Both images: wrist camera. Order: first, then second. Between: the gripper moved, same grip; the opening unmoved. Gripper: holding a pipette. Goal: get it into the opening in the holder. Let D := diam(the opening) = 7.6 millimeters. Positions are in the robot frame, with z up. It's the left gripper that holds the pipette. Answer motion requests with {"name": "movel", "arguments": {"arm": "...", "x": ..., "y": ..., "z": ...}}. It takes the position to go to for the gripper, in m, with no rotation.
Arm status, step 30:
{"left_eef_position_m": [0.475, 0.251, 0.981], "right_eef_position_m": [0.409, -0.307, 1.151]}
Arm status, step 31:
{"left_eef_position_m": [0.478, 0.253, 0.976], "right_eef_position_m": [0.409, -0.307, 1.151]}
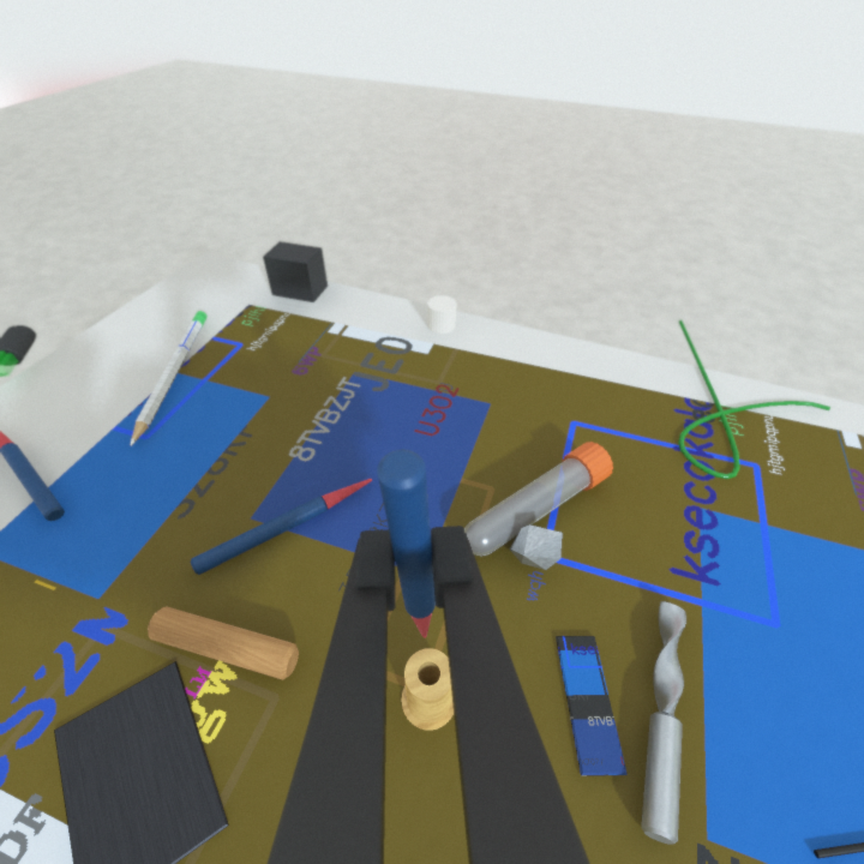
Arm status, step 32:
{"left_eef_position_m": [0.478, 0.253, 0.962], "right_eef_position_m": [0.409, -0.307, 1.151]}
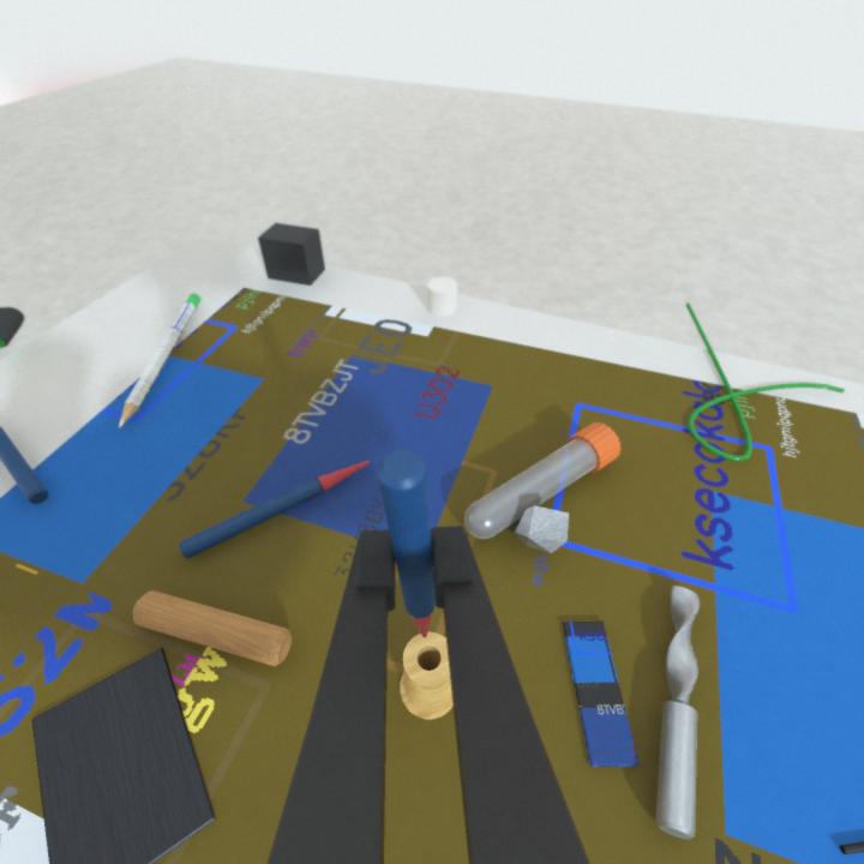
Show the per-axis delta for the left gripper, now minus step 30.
[0.003, 0.002, -0.019]
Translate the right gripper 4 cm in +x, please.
{"name": "movel", "arguments": {"arm": "right", "x": 0.449, "y": -0.307, "z": 1.151}}
